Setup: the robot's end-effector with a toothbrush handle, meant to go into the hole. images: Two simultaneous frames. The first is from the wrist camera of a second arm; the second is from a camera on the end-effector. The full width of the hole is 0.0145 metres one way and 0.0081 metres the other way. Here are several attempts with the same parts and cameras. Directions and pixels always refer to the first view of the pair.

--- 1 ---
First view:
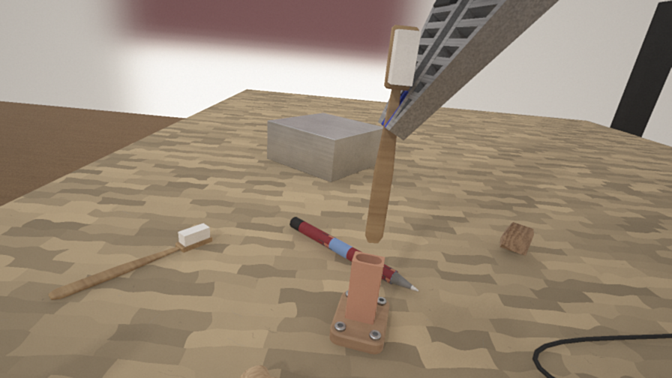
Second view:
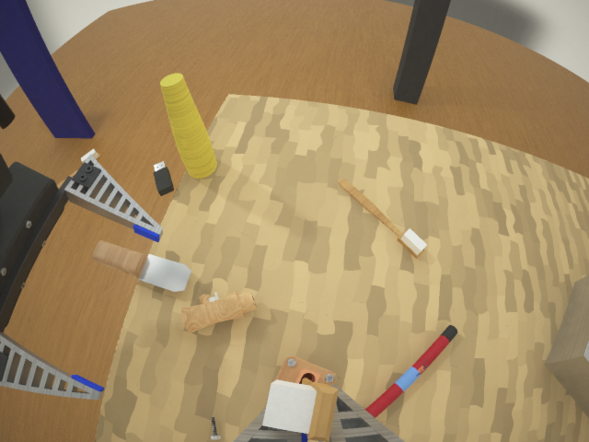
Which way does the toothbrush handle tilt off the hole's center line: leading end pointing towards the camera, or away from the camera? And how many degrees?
Towards, 0.3°

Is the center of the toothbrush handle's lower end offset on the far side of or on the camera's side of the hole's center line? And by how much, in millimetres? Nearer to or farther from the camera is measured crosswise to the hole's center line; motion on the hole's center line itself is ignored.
Camera's side, 1.4 mm

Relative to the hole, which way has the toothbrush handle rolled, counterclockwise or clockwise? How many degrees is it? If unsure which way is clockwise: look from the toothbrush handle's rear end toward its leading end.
Counterclockwise, 13.5°
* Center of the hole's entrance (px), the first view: x=368, y=258
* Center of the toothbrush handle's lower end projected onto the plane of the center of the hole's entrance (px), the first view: x=370, y=260

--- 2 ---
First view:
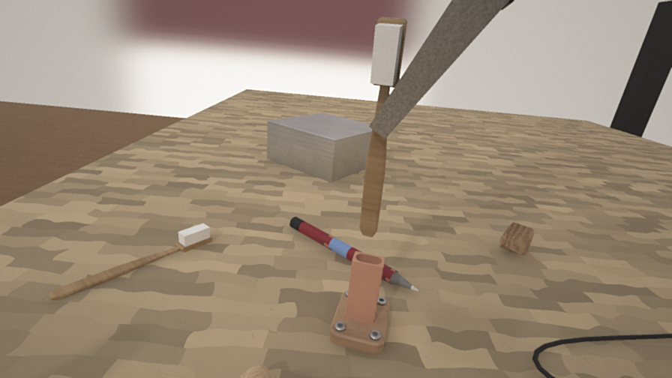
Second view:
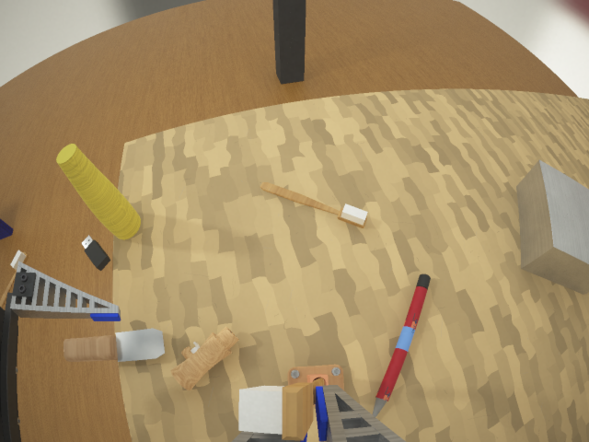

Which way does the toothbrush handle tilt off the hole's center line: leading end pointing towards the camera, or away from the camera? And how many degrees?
Away, 8.1°

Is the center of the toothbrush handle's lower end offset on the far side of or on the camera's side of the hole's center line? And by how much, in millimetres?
Far side, 0.2 mm

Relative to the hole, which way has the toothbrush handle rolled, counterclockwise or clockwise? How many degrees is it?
Clockwise, 2.3°
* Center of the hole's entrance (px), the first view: x=368, y=258
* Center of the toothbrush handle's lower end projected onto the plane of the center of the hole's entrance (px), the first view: x=364, y=258

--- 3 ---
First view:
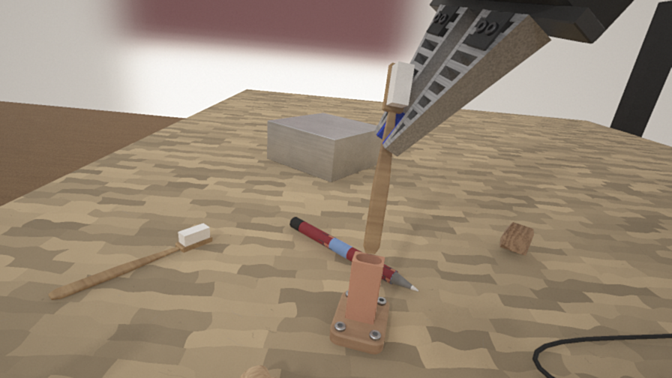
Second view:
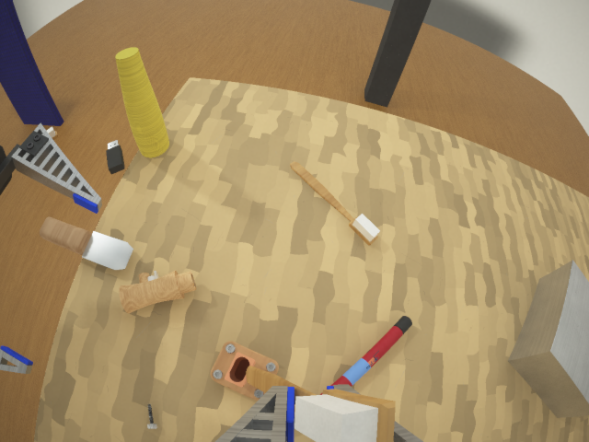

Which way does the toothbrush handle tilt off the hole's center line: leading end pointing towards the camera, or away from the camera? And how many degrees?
Towards, 19.2°

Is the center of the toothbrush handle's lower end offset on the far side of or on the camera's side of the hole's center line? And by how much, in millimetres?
Far side, 5.0 mm

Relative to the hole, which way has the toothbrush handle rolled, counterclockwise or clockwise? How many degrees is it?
Counterclockwise, 22.0°
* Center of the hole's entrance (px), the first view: x=368, y=258
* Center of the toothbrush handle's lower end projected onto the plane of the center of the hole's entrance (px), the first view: x=370, y=254

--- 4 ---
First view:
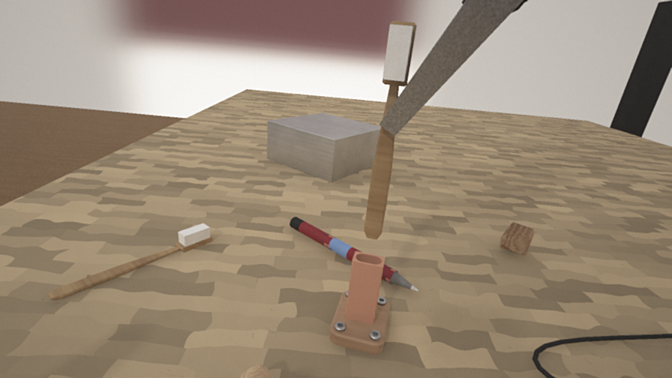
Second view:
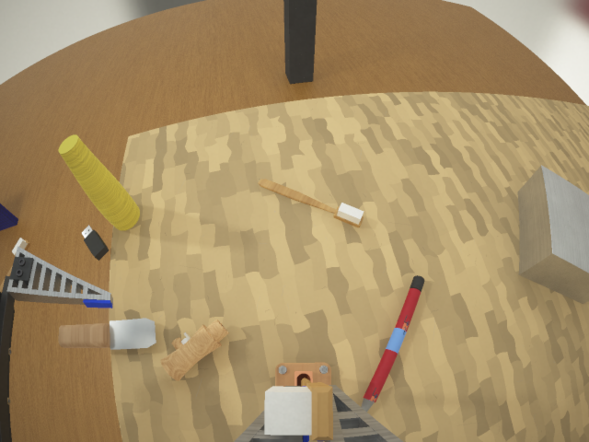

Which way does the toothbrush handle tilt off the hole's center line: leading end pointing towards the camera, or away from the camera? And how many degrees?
0.0°

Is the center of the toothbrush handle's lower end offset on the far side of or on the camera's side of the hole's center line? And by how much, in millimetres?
0.0 mm

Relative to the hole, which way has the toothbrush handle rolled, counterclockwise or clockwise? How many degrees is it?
0.0°
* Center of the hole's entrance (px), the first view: x=368, y=258
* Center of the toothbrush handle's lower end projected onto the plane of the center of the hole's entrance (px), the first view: x=368, y=258

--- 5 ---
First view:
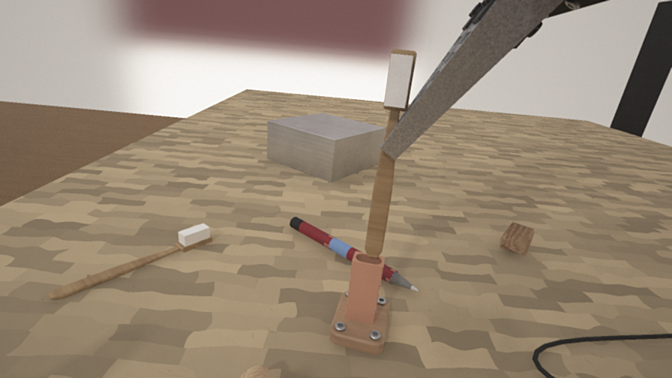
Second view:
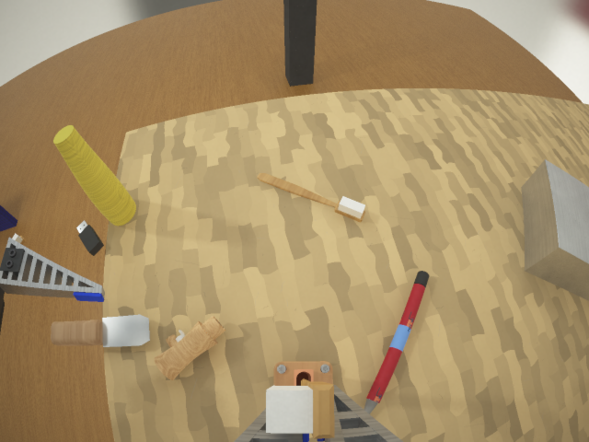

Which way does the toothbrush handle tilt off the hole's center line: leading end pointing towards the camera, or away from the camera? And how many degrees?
Towards, 0.3°

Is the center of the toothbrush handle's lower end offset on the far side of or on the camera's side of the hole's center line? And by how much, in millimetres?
Camera's side, 0.3 mm

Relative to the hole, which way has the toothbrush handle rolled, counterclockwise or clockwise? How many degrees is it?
0.0°
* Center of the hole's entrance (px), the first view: x=368, y=258
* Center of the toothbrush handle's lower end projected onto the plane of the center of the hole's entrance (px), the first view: x=371, y=259

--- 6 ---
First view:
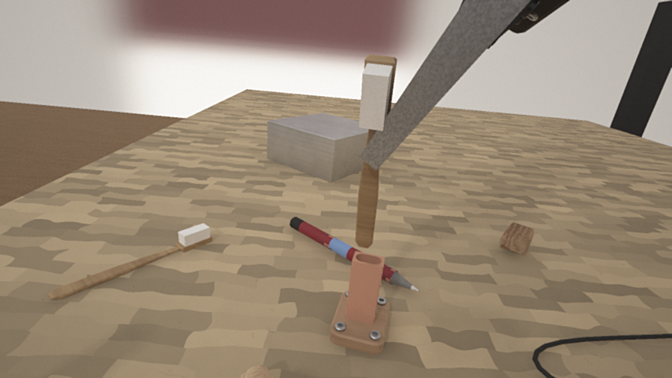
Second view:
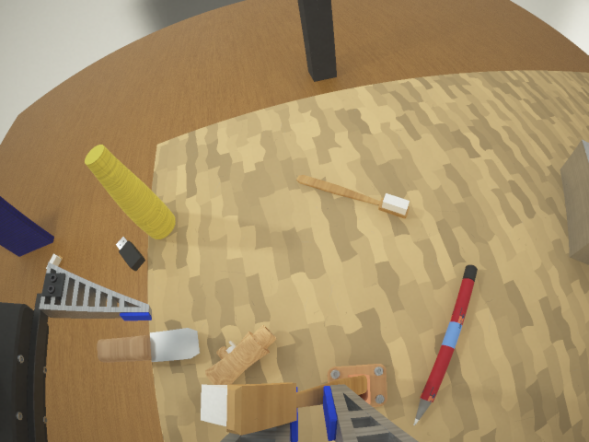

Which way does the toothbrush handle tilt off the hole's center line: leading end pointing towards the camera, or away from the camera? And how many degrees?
Away, 20.1°

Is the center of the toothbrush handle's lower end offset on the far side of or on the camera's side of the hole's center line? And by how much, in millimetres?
Far side, 2.7 mm

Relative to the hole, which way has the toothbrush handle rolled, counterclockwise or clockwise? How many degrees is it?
0.0°
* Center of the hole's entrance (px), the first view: x=368, y=258
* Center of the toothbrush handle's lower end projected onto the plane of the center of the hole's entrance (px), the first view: x=362, y=255
